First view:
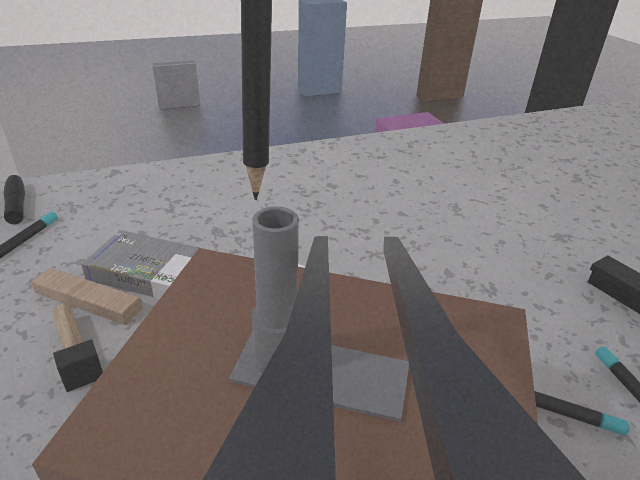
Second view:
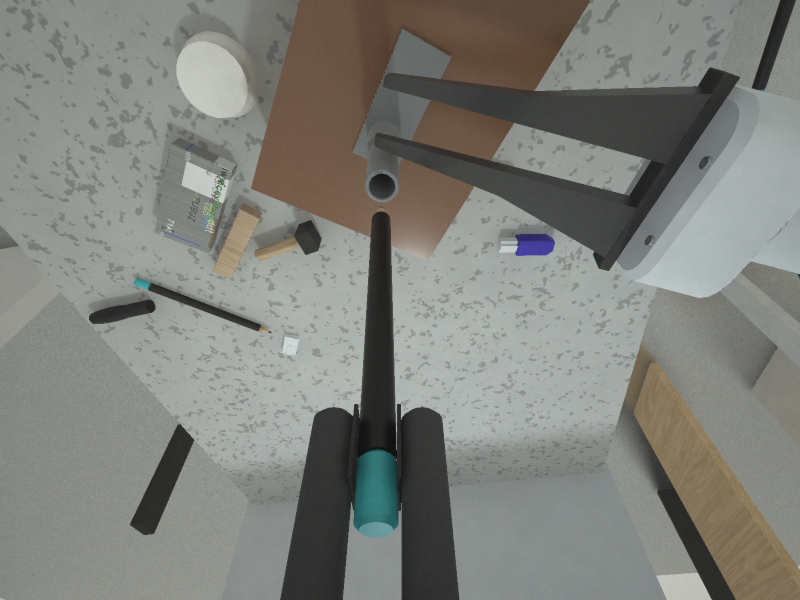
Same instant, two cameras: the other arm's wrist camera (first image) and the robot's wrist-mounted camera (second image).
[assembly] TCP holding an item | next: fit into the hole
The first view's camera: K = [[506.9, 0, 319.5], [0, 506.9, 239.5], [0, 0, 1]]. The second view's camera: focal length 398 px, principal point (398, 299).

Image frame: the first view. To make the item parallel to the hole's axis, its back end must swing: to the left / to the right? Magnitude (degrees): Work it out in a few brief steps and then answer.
Leading end at (255, 199)
50 mm back along its center line: (256, 36)
If it were straight, that would be at (248, 35)
The difference has a component of 7.9 px to the right
At about 3.83 px/mm, that's 7.9 / 3.83 = 2.1 mm
Its back end leans asin(2.1 / 50) = 2° that way, so its leading end points to the left
So: left, 2 deg
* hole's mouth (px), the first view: (275, 217)
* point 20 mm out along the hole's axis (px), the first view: (274, 163)
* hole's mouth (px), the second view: (381, 186)
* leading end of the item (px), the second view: (381, 207)
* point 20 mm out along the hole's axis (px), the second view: (380, 206)
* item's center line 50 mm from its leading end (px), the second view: (380, 266)
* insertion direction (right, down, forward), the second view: [-0.01, -0.63, 0.78]
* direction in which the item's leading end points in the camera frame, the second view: [-0.03, -0.60, 0.80]
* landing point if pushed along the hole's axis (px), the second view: (381, 199)
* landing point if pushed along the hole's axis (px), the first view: (256, 218)
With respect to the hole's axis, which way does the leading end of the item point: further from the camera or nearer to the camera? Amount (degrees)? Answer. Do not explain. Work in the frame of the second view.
further, 2 deg
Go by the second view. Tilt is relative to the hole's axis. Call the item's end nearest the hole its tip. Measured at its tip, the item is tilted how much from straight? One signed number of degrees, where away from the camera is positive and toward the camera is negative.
+2°
